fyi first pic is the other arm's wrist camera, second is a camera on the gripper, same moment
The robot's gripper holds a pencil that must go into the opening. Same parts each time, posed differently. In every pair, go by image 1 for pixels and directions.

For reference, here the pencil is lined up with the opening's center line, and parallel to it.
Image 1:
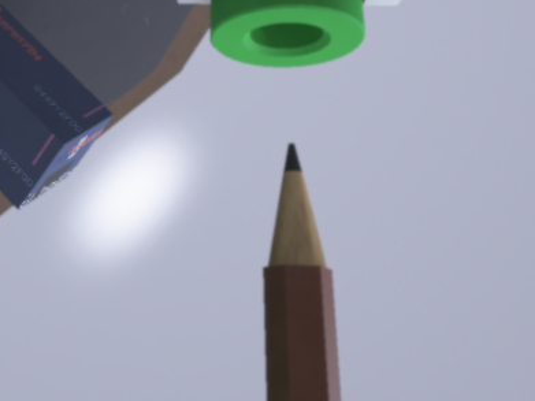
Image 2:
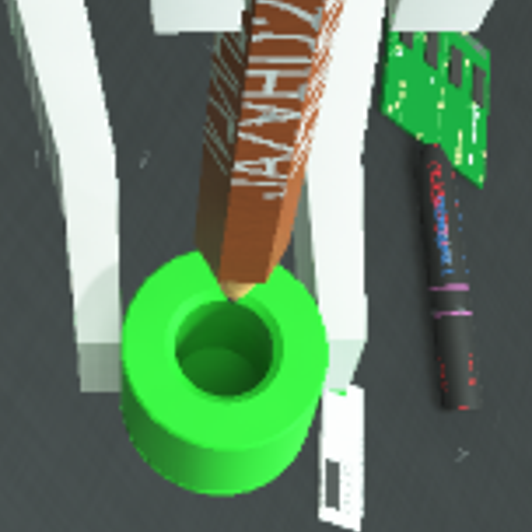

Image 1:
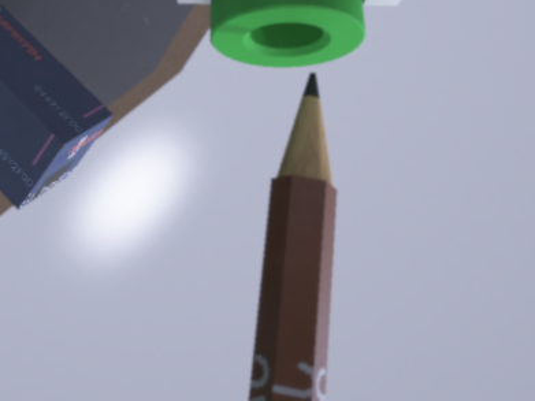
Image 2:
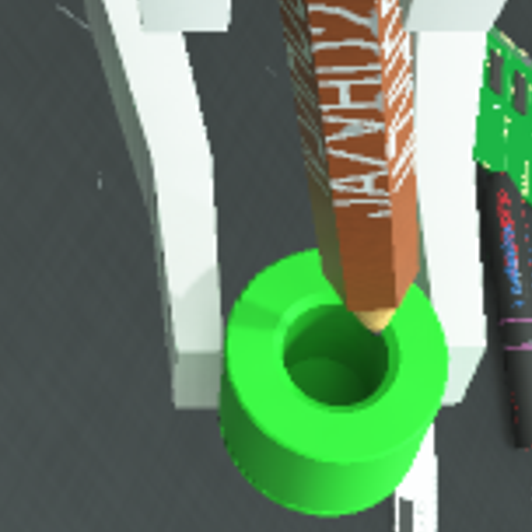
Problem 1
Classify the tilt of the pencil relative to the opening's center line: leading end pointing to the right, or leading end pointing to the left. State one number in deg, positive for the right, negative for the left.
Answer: +8
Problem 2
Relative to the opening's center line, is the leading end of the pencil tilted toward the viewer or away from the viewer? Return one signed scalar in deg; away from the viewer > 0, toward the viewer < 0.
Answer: +2
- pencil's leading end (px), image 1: (312, 73)

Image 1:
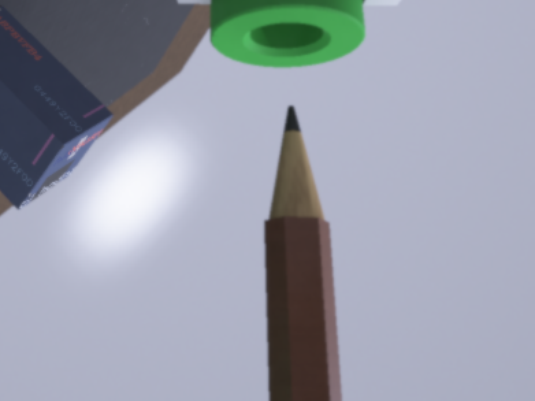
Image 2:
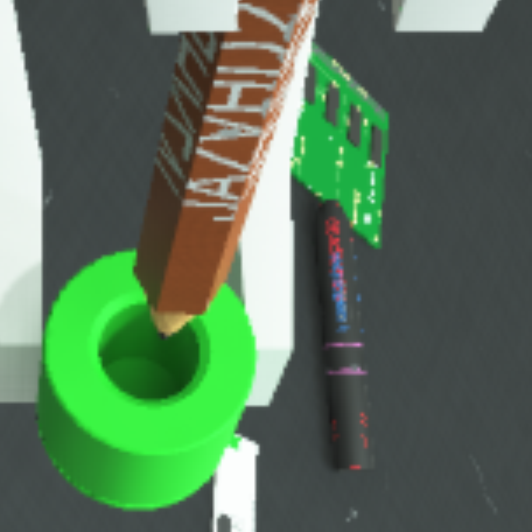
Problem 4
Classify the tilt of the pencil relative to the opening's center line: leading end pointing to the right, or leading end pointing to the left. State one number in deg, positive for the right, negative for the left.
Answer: 0
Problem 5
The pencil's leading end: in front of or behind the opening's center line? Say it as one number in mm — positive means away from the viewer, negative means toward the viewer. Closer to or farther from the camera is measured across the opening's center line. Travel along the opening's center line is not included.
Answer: +2.5
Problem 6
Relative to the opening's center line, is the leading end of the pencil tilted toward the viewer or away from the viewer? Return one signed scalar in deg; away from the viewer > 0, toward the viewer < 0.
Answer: 0
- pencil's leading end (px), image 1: (291, 106)
